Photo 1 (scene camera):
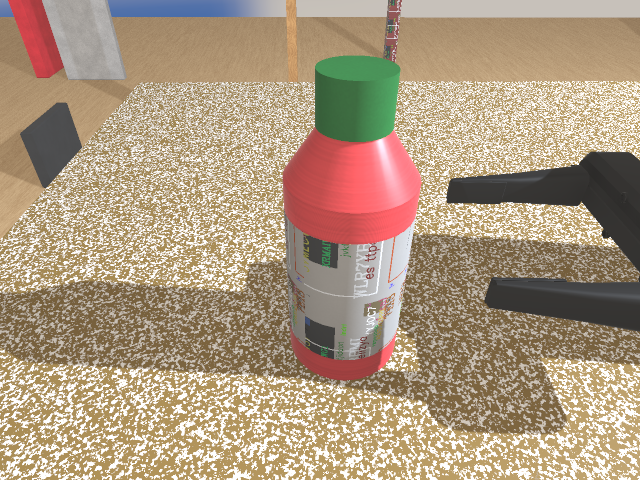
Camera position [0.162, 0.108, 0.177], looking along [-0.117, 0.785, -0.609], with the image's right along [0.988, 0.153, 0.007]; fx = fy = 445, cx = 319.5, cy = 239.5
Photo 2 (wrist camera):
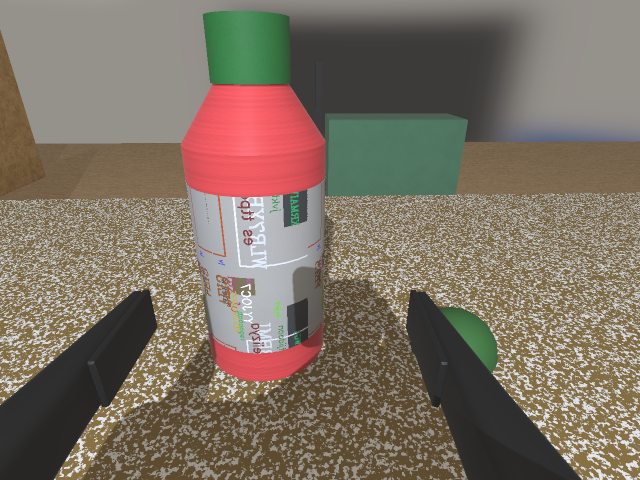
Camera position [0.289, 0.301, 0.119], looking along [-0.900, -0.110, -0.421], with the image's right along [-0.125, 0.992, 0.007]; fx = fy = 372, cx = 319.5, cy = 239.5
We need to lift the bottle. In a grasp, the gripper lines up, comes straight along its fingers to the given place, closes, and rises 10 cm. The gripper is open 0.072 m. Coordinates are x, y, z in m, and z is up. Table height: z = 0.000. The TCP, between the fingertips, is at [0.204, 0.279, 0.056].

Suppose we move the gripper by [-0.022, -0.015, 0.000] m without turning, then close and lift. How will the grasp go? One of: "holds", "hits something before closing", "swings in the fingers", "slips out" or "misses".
misses

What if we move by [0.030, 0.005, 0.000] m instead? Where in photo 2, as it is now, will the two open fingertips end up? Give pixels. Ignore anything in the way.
[100, 394] and [444, 394]

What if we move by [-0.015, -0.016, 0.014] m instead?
[122, 237] and [354, 238]

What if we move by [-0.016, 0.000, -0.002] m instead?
[181, 283] and [402, 284]

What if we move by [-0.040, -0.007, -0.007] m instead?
[193, 262] and [377, 263]

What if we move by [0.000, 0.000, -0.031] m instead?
[171, 389] and [397, 389]

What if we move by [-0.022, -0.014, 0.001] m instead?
[147, 265] and [359, 266]
